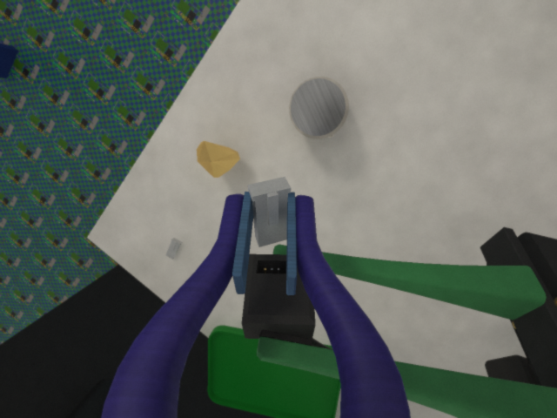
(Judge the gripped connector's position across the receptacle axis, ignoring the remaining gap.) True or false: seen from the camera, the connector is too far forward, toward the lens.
False
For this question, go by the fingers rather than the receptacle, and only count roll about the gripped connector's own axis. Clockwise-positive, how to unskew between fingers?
+20.3°
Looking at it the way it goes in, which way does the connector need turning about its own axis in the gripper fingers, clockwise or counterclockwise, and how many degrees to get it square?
20.3° clockwise
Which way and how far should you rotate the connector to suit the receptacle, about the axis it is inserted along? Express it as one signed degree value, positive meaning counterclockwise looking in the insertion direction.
-20.3°
